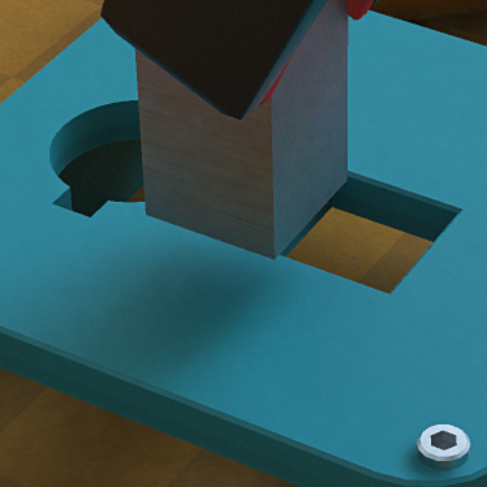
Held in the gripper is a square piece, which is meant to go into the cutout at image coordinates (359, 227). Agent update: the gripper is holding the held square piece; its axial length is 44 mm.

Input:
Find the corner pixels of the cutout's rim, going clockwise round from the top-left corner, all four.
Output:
(331, 167), (458, 210), (389, 291), (258, 244)
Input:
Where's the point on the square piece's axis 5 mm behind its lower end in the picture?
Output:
(246, 155)
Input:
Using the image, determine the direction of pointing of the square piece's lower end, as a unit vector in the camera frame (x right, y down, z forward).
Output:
[-0.02, 0.77, 0.64]
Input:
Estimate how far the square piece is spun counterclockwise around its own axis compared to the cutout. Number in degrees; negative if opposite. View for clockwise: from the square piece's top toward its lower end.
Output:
1
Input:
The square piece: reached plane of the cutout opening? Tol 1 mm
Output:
No
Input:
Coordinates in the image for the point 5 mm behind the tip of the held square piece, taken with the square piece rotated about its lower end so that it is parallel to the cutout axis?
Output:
(246, 155)
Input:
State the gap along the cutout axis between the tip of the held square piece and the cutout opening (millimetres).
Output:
7 mm
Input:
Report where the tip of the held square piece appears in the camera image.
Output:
(247, 197)
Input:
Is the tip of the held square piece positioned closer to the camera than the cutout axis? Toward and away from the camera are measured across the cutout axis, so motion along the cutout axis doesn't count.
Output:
Yes
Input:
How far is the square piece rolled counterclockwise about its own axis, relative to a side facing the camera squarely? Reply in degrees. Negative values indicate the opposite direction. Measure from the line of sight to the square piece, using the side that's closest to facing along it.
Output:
-32
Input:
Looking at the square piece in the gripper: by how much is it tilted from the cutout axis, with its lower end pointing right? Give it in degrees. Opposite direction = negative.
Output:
0
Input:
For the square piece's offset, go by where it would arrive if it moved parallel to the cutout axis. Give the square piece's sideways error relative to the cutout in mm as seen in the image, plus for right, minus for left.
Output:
-11 mm
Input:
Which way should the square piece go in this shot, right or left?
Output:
It should go right.
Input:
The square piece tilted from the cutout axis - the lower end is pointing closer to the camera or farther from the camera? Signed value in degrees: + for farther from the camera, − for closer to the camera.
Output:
0
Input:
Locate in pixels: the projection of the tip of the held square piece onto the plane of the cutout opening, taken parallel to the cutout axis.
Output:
(249, 256)
